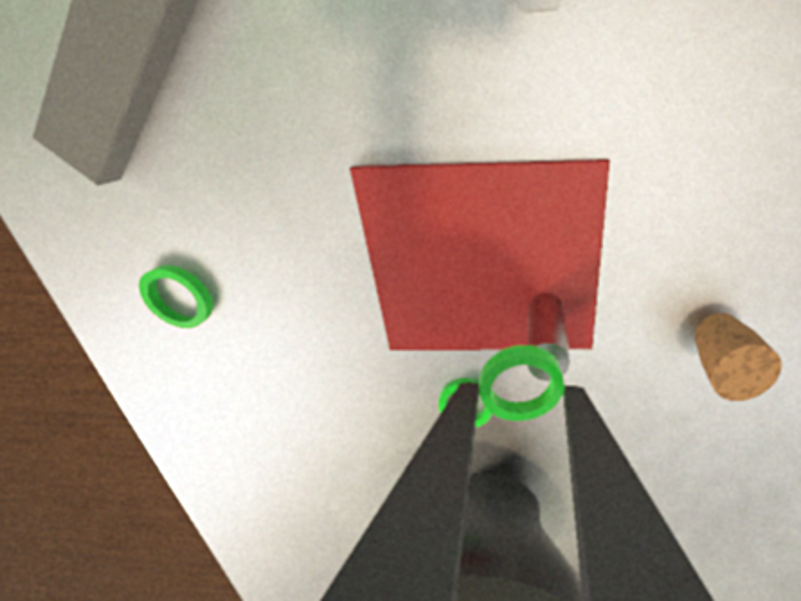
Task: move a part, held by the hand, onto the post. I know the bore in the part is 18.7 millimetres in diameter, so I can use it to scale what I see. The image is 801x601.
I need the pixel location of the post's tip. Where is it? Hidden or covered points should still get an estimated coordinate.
(548, 362)

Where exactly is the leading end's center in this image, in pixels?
(520, 379)

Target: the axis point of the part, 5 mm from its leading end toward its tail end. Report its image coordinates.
(522, 389)

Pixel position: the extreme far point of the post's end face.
(548, 381)

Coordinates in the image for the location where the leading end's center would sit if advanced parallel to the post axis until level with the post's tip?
(521, 362)

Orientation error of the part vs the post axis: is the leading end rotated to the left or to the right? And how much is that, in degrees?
Left, 8°

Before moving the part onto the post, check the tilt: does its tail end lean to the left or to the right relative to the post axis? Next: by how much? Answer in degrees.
Right, 8°

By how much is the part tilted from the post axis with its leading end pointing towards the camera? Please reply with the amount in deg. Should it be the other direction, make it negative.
7

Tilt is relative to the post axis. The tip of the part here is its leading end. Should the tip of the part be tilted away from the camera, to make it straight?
Yes

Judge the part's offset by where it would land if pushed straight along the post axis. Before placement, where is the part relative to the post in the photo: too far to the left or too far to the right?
It's too far to the left.

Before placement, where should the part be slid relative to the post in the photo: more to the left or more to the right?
It should be slid more to the right.
